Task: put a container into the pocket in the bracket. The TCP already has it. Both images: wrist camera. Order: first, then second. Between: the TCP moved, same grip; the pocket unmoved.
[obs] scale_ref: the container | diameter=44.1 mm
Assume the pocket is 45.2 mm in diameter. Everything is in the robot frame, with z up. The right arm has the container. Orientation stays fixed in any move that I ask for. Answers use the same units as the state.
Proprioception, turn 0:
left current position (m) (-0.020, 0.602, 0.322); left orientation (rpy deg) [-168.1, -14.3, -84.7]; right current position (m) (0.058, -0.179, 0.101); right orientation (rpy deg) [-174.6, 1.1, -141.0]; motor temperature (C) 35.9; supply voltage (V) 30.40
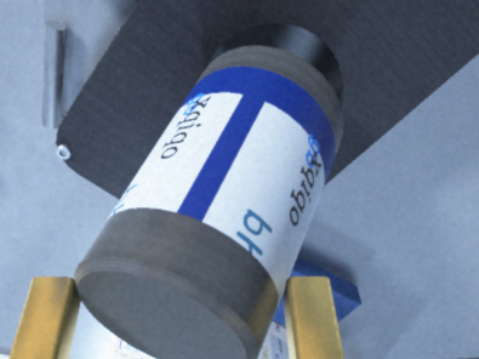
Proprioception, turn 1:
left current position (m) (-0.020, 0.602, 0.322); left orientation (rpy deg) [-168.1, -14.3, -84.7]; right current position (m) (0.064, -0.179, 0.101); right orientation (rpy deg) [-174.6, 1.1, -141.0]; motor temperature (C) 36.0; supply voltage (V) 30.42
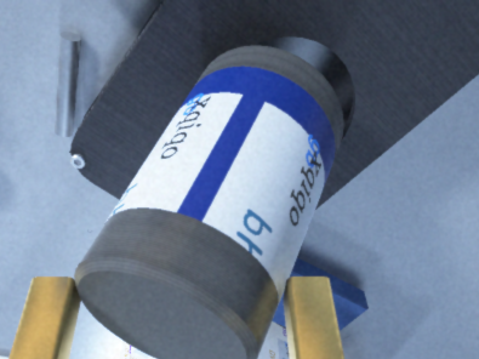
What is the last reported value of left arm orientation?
[-168.1, -14.3, -84.7]
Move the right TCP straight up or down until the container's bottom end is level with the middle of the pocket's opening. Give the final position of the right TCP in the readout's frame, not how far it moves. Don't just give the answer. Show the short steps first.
Now at (0.064, -0.179, 0.101)
Move by (0.000, 0.000, -0.012)
x: 0.064 + 0.000 = 0.064
y: -0.179 + 0.000 = -0.179
z: 0.101 - 0.012 = 0.089
Answer: (0.064, -0.179, 0.089)
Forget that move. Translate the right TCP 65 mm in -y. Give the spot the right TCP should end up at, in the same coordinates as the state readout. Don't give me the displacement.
(0.064, -0.244, 0.101)
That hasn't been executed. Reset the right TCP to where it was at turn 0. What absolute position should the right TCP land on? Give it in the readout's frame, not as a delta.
(0.058, -0.179, 0.101)
